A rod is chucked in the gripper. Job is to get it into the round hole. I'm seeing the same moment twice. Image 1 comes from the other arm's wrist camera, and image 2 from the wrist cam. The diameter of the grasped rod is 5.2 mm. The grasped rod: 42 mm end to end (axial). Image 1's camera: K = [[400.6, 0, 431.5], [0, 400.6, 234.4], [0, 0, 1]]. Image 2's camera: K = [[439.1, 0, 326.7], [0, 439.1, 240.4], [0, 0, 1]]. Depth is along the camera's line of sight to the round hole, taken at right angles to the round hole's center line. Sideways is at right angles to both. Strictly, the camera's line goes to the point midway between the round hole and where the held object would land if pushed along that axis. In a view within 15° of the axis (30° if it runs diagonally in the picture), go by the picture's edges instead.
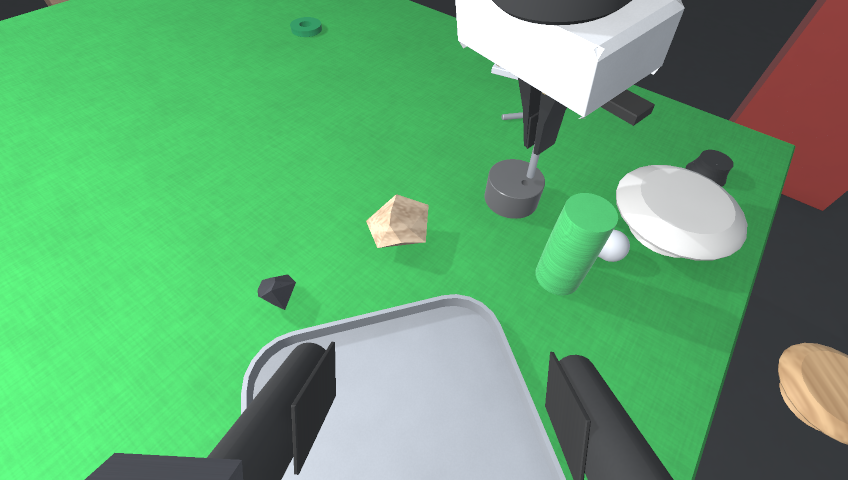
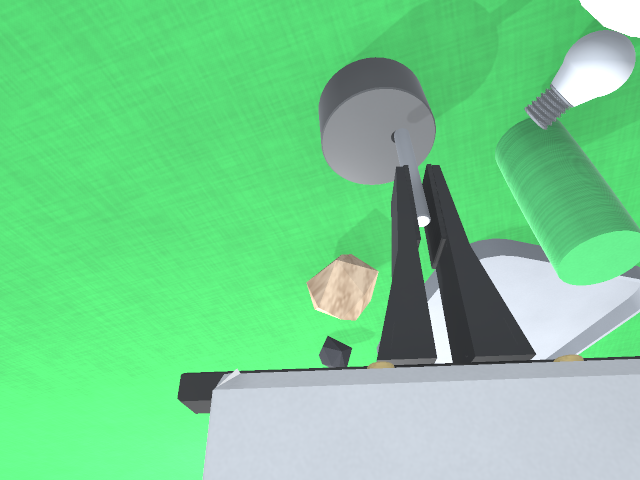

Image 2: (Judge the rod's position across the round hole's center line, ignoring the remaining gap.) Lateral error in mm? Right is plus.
1.0 mm

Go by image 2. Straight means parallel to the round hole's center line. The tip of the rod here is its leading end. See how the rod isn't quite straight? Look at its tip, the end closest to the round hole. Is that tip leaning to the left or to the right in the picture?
Right

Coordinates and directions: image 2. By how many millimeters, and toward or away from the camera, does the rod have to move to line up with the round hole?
3.7 mm away from the camera.

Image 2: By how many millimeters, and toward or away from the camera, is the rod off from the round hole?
3.7 mm toward the camera.
